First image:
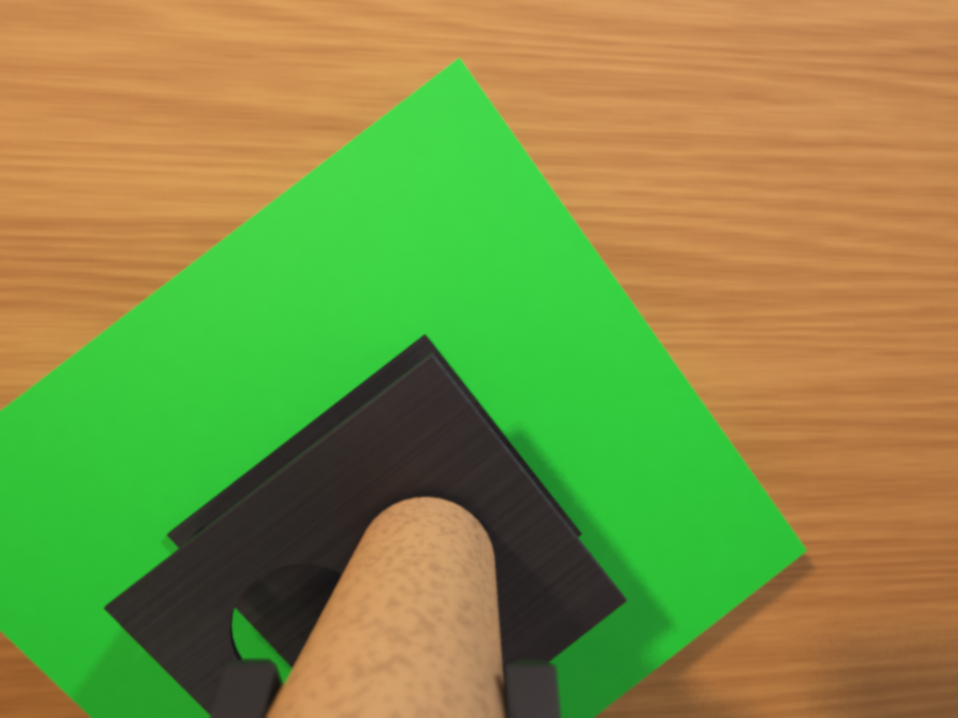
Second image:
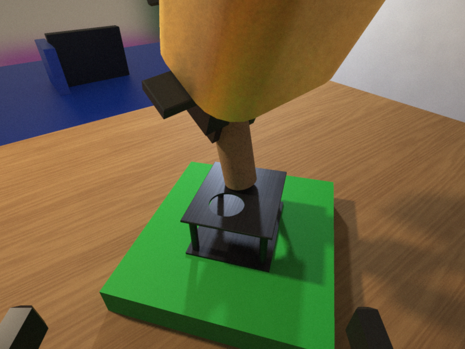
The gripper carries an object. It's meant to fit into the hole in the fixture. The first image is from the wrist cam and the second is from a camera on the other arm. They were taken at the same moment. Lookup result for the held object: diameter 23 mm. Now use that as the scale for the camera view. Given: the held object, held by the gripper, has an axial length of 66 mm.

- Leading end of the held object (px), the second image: (240, 179)
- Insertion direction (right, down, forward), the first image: [-0.12, -0.14, 0.98]
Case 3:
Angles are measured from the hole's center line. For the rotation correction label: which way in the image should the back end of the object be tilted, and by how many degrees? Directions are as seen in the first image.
Right, 7°
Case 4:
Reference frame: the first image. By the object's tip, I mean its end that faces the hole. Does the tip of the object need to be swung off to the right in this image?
No.
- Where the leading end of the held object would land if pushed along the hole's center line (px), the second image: (240, 183)
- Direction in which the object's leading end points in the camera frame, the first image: [0.00, -0.06, 1.00]
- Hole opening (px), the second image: (226, 203)
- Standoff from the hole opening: 3.1 mm
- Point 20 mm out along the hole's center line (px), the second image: (225, 179)
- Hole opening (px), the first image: (301, 629)
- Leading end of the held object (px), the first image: (425, 565)
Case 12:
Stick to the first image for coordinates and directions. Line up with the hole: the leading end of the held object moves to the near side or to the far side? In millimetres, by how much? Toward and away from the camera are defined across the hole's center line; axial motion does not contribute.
Far side, 14.2 mm
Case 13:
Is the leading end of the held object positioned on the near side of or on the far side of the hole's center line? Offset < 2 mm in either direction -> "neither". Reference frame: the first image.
Near side
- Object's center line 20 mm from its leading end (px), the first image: (414, 619)
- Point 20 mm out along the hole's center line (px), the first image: (280, 706)
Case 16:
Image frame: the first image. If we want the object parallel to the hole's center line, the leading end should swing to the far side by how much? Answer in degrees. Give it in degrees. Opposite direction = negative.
-4
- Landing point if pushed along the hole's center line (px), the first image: (425, 557)
